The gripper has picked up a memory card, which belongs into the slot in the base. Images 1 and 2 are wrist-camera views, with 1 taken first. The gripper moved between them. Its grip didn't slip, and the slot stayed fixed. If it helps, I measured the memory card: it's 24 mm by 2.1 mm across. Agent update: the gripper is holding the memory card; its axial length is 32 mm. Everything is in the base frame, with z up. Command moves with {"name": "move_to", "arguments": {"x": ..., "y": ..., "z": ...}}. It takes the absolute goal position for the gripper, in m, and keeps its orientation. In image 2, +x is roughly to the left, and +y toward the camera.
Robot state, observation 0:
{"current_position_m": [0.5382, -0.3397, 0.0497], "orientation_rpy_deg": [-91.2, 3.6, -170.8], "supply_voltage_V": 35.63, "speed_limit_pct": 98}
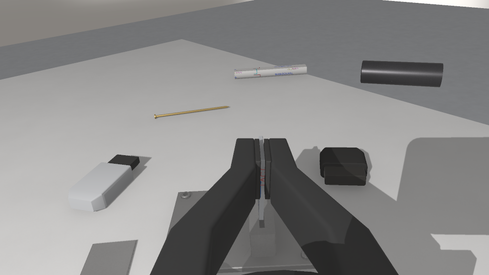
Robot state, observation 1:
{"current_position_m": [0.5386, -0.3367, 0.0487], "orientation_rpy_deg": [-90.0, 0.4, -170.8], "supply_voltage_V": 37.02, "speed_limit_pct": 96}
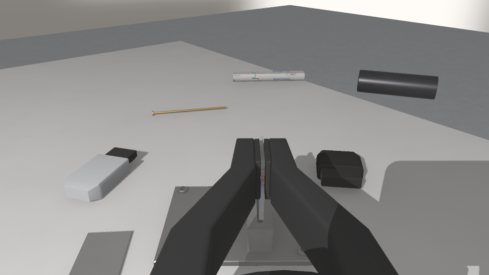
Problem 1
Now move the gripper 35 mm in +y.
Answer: {"name": "move_to", "arguments": {"x": 0.5386, "y": -0.3017, "z": 0.0487}}
